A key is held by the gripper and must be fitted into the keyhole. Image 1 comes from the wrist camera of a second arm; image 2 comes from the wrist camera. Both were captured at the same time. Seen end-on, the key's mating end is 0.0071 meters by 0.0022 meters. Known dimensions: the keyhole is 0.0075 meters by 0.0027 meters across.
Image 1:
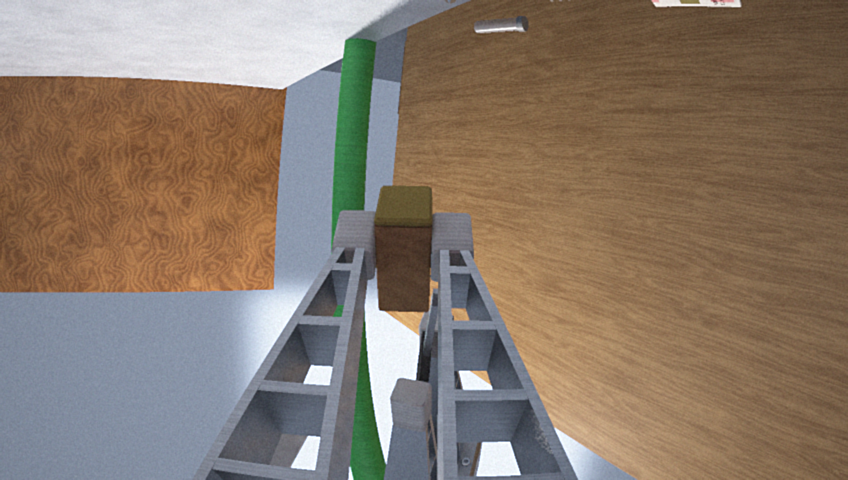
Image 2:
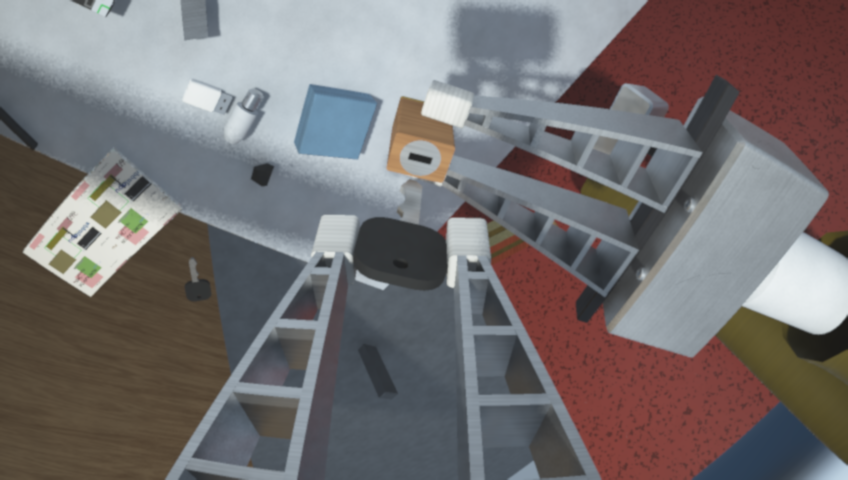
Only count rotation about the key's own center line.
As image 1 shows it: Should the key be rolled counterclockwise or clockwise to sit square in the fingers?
Clockwise

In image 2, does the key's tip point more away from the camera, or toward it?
Away
